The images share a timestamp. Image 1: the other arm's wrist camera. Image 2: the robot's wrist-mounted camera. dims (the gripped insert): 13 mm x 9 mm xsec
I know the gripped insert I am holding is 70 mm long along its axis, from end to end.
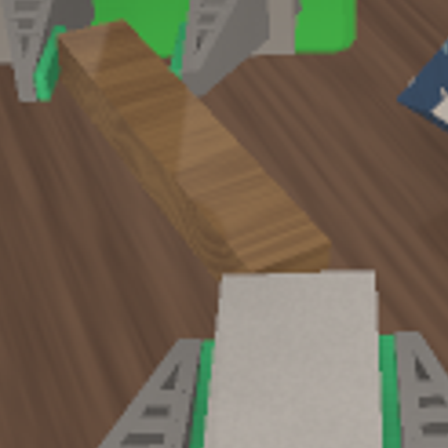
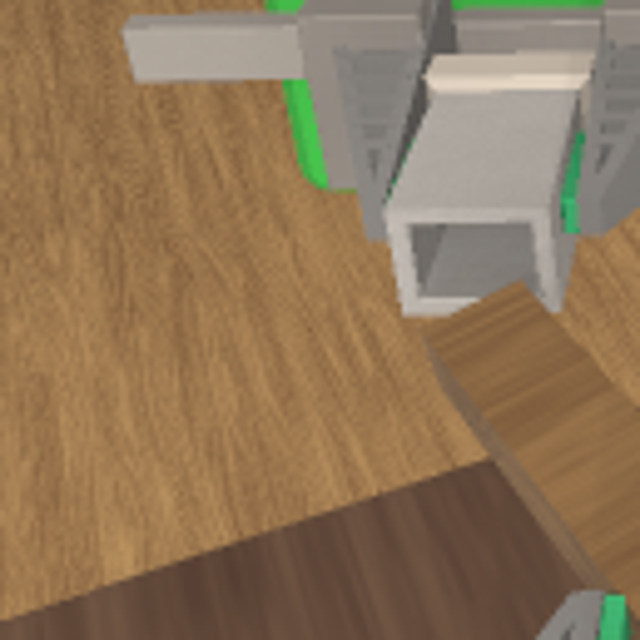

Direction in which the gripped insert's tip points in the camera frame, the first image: [0.57, 0.42, -0.70]
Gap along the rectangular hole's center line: 10 mm
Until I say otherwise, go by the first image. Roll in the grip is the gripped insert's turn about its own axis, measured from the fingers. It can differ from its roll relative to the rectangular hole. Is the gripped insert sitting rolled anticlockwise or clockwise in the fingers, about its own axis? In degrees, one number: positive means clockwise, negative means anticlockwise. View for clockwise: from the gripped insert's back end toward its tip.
-8
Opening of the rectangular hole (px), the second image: [474, 262]
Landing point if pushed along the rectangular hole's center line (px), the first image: [287, 334]
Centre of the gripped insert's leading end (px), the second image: [480, 333]
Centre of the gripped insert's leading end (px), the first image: [290, 281]
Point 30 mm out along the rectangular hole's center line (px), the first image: [305, 166]
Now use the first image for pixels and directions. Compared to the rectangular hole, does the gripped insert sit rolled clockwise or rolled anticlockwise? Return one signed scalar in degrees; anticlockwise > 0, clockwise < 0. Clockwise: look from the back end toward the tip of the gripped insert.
+7
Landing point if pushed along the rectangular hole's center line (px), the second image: [493, 286]
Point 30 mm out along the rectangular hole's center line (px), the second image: [422, 424]
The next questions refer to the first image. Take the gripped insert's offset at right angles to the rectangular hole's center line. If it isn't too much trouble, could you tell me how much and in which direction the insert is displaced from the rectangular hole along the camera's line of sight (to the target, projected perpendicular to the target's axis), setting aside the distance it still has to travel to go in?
4 mm away from the camera
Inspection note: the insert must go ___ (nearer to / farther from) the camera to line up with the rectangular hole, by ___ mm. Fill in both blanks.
Nearer to, 4 mm
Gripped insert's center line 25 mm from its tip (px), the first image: [206, 183]
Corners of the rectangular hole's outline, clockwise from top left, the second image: [407, 226], [530, 224], [539, 297], [419, 300]
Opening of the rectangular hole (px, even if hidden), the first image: [301, 315]
